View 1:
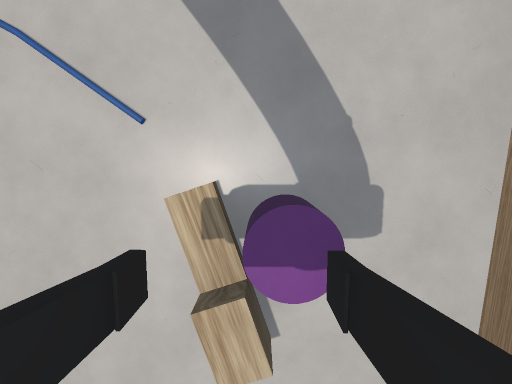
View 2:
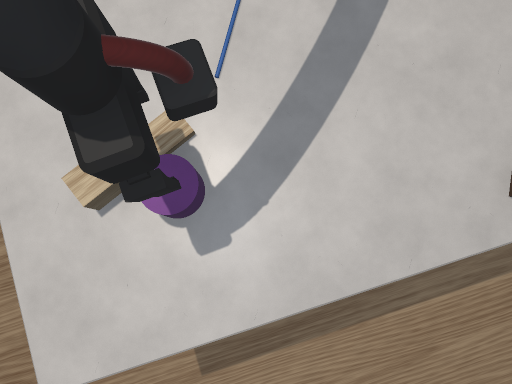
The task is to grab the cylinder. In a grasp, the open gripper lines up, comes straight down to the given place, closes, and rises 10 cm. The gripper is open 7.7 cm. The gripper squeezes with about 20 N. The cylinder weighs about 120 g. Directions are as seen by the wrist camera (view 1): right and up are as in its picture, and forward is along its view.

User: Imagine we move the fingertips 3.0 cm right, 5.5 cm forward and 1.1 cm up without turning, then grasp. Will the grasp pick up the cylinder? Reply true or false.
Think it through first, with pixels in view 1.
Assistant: Open fingertips: (229, 229) and (348, 230)
Their height above the table: 3.1 cm
Way in: clear.
The fingers overlap it by 1.9 cm from their tips.
Width at the pads: 5.8 cm
Once gripped, the pads press on it head-on.
Weight: about 120 g
Center of mass: (288, 242), 1.0 cm horizontally from the middle of where it's gripped
The pads can hold that.
Answer: true

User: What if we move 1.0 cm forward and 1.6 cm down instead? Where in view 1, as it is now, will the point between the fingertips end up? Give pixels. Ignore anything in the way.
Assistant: (238, 300)

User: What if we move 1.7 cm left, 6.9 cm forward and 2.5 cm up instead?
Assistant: (219, 207)

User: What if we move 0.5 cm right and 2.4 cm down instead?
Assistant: (249, 330)

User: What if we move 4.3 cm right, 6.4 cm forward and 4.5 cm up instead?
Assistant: (306, 178)

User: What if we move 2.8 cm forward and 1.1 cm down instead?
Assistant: (240, 277)

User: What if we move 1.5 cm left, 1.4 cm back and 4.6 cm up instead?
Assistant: (194, 163)

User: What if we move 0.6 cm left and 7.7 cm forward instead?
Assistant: (236, 240)

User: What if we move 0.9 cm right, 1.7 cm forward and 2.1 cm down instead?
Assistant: (257, 305)
